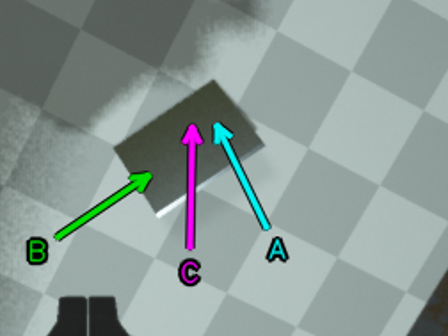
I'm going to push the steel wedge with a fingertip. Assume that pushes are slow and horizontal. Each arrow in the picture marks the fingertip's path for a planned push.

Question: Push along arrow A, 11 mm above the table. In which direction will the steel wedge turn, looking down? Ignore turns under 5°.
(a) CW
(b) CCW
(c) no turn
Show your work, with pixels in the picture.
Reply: The push goes from [266, 227] to [217, 126].
In the picture, it goes mostly up.
The center of mass is at [190, 154].
The push's line passes right of the center of mass.
Pushing up, right of the center of mass, turns it counterclockwise.
Answer: b
